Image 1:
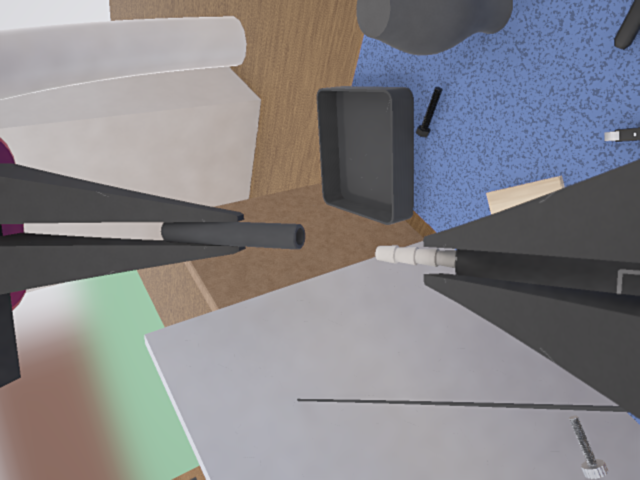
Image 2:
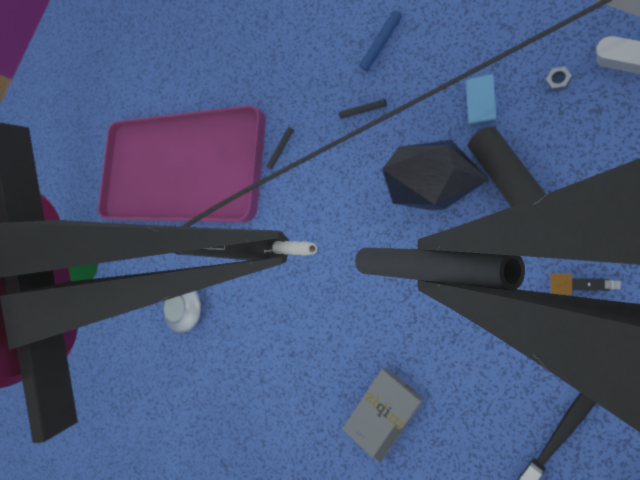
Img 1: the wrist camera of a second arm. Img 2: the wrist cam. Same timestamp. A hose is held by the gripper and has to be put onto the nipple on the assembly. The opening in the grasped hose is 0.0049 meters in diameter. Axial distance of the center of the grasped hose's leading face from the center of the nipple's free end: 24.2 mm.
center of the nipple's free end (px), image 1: (378, 253)
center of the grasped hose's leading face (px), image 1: (300, 236)
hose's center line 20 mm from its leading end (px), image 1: (240, 234)
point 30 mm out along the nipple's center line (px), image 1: (281, 245)
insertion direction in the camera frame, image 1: [0.86, 0.06, -0.51]
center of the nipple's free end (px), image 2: (312, 248)
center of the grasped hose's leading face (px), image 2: (365, 260)
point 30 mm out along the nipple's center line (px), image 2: (377, 251)
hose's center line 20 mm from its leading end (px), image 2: (414, 264)
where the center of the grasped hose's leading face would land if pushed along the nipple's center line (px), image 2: (314, 257)
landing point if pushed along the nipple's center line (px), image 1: (379, 241)

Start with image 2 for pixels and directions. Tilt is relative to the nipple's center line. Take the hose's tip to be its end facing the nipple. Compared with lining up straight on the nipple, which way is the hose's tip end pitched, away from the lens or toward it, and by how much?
Away from the lens, 4.9°

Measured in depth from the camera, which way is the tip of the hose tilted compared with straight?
Away from the camera

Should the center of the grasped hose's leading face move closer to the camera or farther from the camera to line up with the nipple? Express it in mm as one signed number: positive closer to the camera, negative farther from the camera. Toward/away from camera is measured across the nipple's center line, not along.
1.0

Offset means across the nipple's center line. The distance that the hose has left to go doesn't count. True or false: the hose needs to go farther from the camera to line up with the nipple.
False

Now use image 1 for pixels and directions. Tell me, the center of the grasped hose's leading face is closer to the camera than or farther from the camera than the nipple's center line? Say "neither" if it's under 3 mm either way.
neither
